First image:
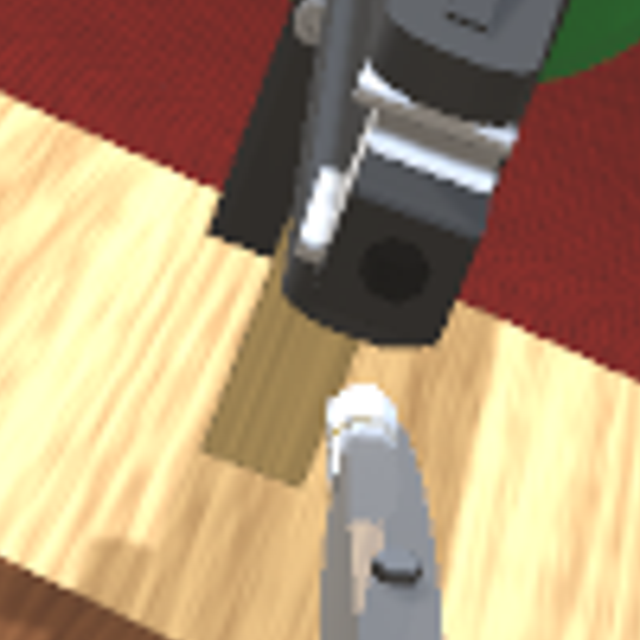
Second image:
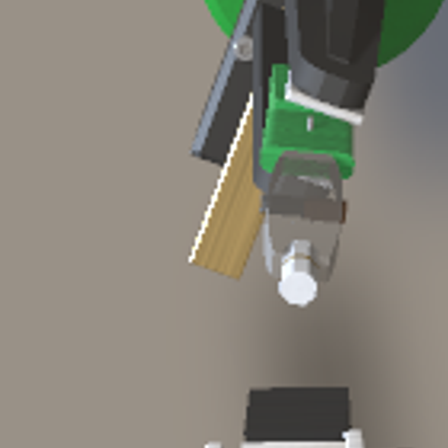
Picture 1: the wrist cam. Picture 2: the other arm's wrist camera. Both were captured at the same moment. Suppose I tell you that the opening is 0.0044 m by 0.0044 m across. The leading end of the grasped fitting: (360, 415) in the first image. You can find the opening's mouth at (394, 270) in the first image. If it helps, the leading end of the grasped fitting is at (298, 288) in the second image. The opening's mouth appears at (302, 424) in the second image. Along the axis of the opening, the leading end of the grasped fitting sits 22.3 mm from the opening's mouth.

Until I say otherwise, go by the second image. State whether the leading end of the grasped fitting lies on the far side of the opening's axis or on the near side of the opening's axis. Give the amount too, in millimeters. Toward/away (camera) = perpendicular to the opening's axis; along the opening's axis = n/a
Far side, 0.2 mm
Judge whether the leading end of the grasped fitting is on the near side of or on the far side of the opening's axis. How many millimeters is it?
Far side, 0.2 mm
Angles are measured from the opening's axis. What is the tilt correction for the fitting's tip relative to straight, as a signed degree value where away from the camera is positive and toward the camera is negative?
+9°
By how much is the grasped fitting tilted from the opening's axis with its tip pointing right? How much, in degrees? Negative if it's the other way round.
1
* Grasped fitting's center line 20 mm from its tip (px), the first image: (376, 608)
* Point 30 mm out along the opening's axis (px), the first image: (334, 503)
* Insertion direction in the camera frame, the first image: [0.08, -0.38, 0.92]
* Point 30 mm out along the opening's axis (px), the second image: (315, 248)
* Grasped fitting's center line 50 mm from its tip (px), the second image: (308, 137)
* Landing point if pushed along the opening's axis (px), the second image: (286, 425)
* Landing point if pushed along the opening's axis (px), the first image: (402, 251)
